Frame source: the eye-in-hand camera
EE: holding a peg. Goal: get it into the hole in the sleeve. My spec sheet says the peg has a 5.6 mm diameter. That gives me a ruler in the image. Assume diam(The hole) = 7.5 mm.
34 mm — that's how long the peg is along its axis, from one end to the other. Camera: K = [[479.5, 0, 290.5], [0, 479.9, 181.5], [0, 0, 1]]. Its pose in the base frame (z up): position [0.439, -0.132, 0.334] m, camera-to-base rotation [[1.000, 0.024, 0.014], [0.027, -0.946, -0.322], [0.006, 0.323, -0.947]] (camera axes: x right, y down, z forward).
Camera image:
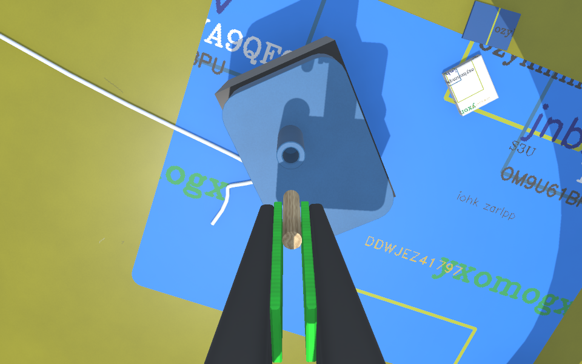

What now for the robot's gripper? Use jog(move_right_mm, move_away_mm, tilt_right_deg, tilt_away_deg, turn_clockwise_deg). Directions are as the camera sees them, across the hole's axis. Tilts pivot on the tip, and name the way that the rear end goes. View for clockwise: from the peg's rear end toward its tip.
jog(0.1, 0.0, 0, 0, 0)

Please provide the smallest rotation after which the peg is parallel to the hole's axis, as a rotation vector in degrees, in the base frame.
[0, 0, 0]

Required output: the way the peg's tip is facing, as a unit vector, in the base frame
[0.00, 0.00, -1.00]

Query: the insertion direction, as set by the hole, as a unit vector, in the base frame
[0.00, 0.00, -1.00]

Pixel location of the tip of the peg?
[291, 197]

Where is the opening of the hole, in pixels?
[290, 155]

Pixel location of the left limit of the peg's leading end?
[283, 197]

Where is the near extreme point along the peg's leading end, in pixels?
[291, 190]

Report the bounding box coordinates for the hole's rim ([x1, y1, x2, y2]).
[282, 147, 299, 163]

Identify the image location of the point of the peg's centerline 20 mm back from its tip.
[291, 220]

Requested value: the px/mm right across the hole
2.2

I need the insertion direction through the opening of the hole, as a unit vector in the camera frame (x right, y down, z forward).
[-0.01, -0.32, 0.95]

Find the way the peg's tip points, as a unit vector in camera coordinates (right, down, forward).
[-0.01, -0.32, 0.95]

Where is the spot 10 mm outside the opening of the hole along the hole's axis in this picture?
[290, 161]

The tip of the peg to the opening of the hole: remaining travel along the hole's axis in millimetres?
53.6 mm

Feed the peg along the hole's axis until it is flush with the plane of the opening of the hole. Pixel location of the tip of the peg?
[290, 155]
